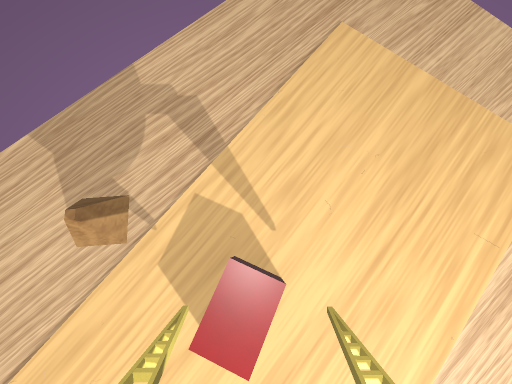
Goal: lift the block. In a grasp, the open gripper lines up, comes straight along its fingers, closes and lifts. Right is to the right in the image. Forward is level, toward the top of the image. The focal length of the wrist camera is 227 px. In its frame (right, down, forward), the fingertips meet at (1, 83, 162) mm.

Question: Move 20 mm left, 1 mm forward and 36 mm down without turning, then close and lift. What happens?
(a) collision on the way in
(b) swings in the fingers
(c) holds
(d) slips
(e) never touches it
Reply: c

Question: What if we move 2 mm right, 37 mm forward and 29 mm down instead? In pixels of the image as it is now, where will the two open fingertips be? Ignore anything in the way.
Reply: (203, 253) and (315, 254)

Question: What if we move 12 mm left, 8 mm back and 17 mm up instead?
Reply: (160, 329) and (316, 331)

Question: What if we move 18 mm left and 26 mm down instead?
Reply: (175, 299) and (295, 300)

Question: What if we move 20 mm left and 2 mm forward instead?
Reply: (160, 304) and (298, 305)

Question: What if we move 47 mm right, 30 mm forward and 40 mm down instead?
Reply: (254, 260) and (362, 261)

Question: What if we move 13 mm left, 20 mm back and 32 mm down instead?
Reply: (182, 324) and (301, 325)

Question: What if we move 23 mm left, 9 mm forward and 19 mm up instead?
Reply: (145, 299) and (299, 301)
